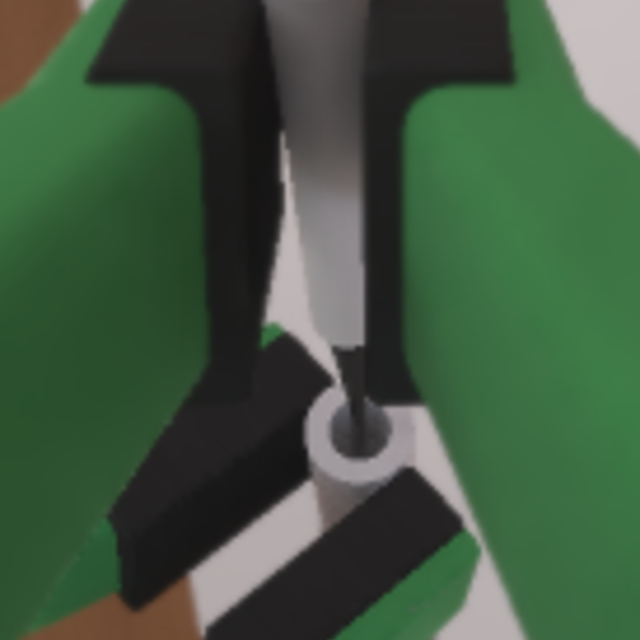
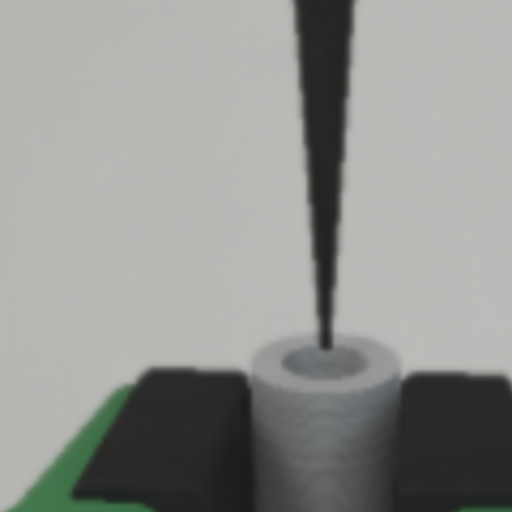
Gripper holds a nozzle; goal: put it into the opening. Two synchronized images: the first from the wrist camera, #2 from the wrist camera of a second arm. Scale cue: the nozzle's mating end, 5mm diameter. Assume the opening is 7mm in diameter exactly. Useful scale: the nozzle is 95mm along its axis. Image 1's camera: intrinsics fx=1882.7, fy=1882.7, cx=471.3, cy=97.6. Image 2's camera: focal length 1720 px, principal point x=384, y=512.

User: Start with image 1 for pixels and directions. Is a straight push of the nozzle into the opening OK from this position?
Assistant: Yes. It's lined up and straight, so slide it straight in.
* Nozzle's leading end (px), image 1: x=359, y=426
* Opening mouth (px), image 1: x=360, y=429
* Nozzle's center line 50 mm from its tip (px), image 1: x=340, y=231
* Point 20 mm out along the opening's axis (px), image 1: x=353, y=363
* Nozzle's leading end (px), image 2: x=325, y=348
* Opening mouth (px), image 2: x=325, y=361
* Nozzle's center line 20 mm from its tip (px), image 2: x=324, y=98
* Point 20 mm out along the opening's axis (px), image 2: x=324, y=113
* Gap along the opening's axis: 1.2 mm
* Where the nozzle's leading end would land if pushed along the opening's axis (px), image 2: x=325, y=361
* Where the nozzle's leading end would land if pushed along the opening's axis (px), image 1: x=360, y=429
